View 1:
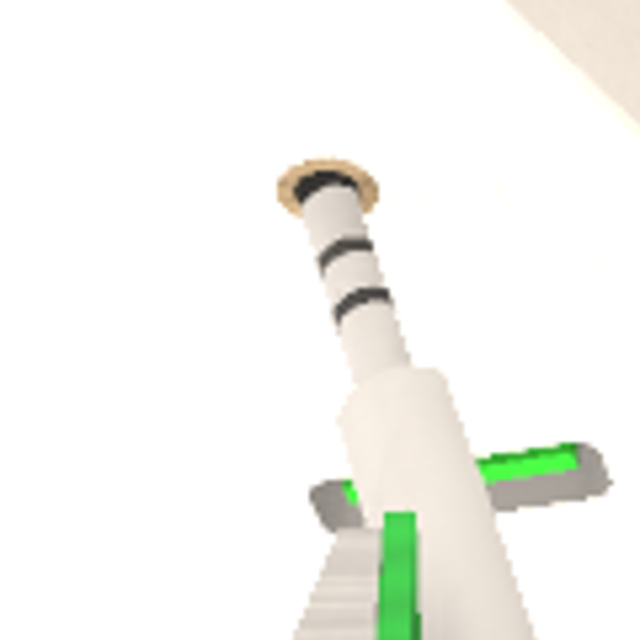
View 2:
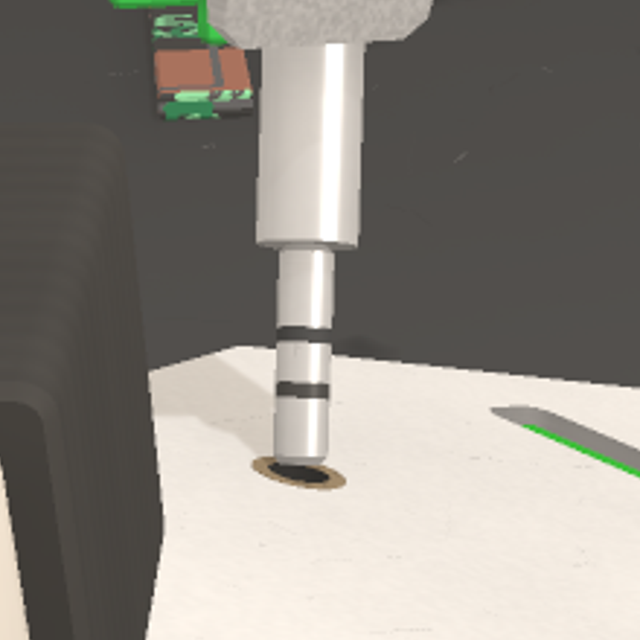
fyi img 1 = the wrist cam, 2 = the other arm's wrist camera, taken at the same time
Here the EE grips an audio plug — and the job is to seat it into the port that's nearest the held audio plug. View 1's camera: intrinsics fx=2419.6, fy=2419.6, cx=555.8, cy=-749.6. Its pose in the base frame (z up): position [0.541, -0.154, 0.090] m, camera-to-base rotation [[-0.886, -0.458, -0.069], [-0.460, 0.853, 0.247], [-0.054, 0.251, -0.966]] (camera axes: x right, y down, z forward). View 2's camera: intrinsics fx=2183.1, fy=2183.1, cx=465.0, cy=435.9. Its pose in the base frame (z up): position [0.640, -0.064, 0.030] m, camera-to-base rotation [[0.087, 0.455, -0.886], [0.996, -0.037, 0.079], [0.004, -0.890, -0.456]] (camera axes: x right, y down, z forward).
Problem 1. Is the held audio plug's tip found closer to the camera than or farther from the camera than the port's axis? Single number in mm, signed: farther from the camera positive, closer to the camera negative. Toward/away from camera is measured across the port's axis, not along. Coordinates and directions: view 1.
0.0
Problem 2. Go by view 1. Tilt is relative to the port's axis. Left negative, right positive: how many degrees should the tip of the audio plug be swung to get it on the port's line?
18.7°
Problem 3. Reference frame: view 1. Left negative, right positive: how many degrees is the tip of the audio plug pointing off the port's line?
-18.7°
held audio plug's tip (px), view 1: [326, 199]
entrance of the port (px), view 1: [327, 191]
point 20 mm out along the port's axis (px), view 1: [302, 513]
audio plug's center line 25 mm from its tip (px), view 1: [453, 591]
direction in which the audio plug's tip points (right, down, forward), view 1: [-0.34, -0.49, 0.80]
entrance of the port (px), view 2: [298, 473]
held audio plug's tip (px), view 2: [300, 464]
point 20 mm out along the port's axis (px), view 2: [361, 166]
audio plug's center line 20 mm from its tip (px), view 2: [310, 151]
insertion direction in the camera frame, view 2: [-0.21, 0.95, 0.25]
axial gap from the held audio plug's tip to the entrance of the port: 0.5 mm
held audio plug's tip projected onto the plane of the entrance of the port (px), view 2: [298, 473]
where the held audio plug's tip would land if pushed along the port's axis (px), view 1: [327, 191]
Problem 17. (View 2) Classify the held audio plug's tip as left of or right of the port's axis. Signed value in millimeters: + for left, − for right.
0.0
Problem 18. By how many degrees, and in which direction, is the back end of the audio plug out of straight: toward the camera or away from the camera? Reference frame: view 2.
16.2°, away from the camera
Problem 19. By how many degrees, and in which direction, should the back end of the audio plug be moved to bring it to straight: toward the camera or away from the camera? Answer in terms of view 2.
16.2°, toward the camera
